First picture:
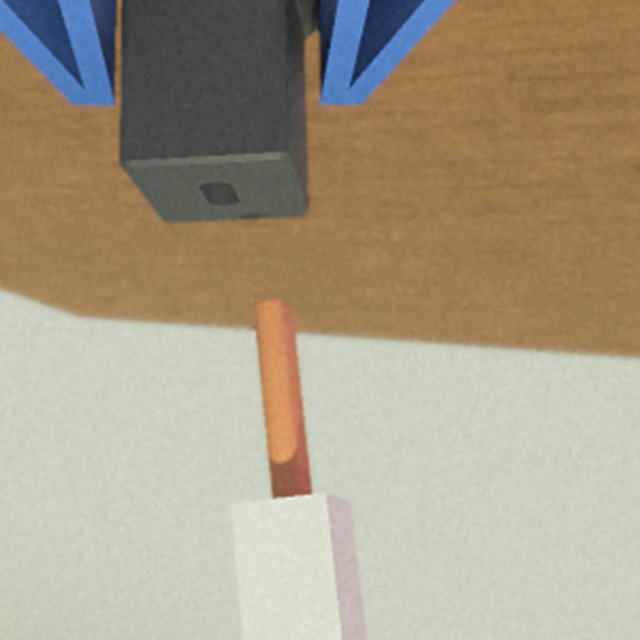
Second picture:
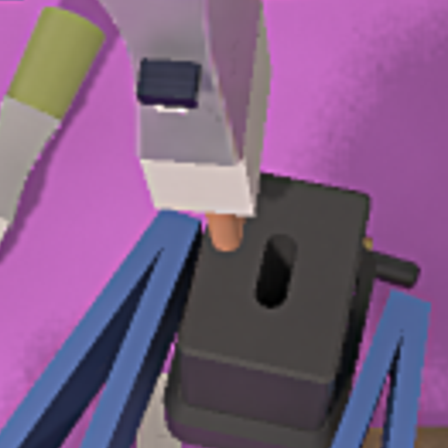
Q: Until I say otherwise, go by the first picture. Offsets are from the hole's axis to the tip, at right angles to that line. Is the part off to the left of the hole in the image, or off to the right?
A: It's off to the right.

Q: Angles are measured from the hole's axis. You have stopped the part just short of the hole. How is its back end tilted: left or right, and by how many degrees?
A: Right, 4.7°

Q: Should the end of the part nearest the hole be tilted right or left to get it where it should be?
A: right

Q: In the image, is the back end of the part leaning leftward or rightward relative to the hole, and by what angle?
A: Rightward, 4.7°
